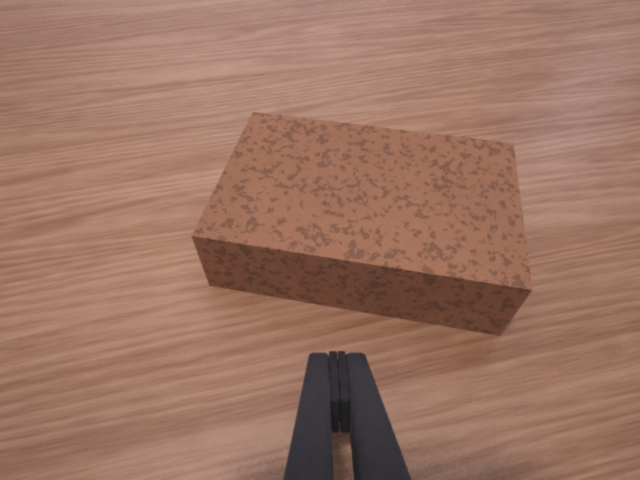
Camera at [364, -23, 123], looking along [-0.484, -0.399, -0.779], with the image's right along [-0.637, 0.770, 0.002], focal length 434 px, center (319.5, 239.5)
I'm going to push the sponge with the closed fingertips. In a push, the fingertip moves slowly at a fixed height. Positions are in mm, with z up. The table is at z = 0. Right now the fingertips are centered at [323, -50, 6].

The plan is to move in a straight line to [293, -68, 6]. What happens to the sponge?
It slides along with almost no turn.
